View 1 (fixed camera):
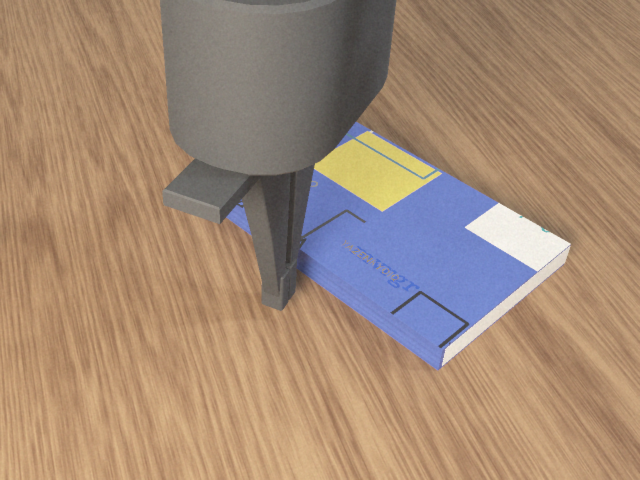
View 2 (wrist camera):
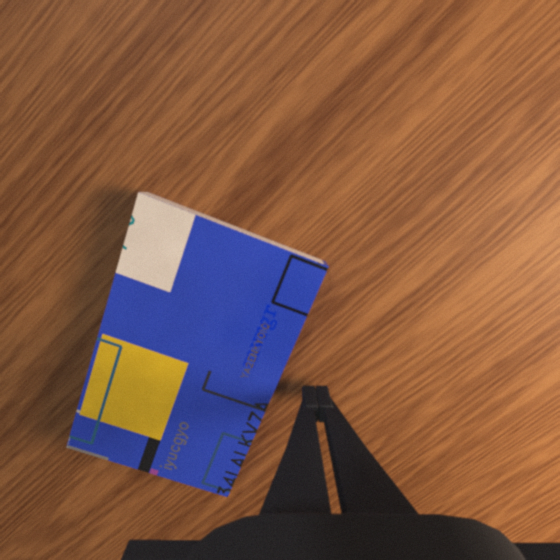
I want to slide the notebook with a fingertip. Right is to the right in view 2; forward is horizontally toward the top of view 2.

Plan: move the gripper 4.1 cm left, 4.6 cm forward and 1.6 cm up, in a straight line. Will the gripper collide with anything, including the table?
Yes
